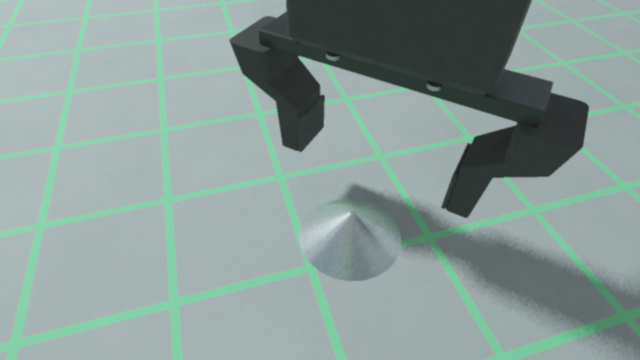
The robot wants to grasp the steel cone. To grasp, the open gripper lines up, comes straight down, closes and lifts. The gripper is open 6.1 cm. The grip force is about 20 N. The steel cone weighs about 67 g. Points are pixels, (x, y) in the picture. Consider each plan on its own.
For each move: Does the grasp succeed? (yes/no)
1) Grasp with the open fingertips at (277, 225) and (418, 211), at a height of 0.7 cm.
no
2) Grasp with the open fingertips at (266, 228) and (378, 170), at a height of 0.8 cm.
no
